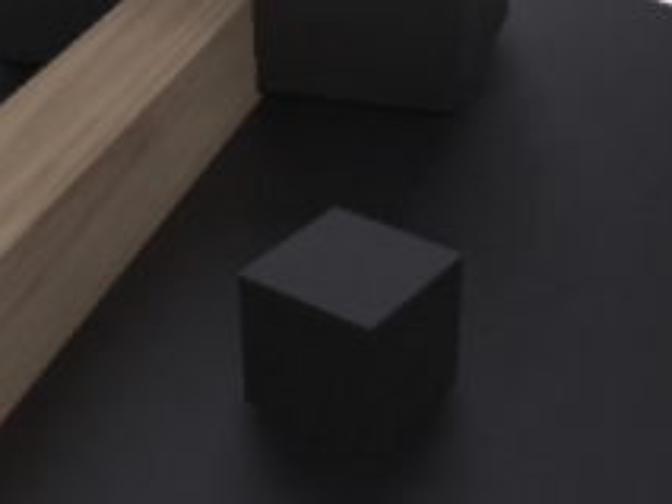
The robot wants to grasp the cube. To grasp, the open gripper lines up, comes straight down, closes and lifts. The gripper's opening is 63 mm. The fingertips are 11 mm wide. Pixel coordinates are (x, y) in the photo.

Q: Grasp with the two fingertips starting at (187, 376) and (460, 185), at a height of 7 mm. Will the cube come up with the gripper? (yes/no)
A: no
